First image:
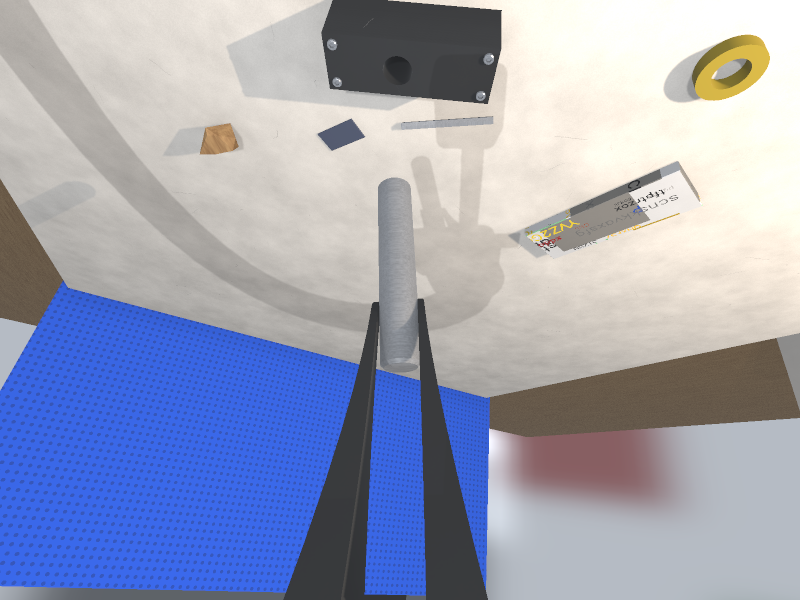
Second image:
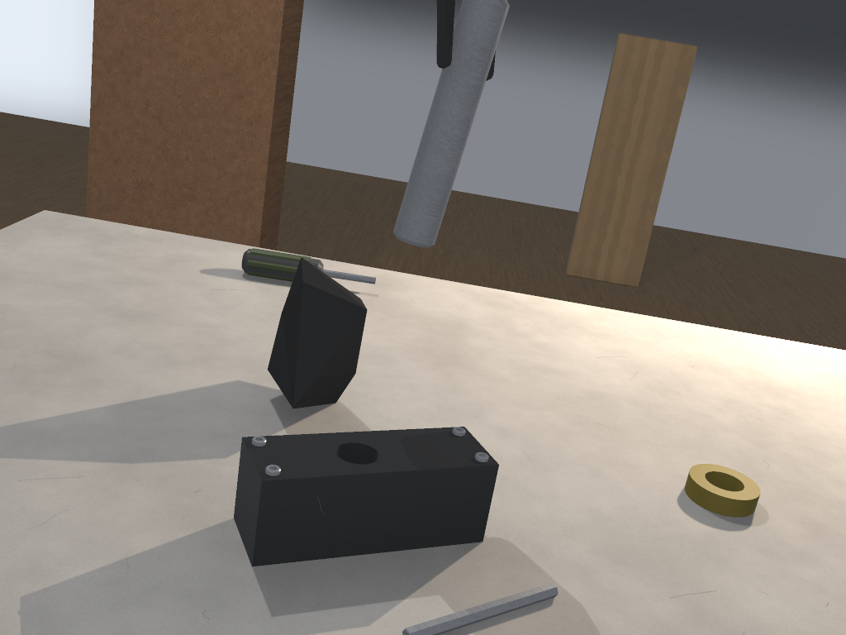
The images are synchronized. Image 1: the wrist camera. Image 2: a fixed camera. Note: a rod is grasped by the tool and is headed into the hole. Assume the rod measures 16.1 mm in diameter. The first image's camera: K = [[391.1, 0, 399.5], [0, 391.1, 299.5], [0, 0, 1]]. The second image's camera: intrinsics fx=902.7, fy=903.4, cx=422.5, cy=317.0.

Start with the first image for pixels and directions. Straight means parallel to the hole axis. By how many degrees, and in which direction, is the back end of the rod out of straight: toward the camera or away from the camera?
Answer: 2°, toward the camera

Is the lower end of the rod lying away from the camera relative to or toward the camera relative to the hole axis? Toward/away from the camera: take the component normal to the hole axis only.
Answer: toward

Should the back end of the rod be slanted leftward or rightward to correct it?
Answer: It should be slanted leftward.

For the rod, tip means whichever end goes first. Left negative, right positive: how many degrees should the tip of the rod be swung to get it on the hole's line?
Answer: 9°
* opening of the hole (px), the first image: (397, 71)
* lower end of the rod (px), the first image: (394, 187)
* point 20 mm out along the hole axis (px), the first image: (393, 93)
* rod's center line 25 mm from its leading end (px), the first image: (395, 228)
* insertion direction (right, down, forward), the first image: [0.12, -0.89, 0.44]
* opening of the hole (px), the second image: (357, 453)
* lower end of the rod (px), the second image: (412, 241)
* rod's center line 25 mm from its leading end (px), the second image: (432, 176)
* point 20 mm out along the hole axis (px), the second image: (364, 408)
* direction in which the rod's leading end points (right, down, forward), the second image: [-0.29, 0.92, 0.25]
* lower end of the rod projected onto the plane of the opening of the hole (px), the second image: (379, 451)
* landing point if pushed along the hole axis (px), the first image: (413, 72)
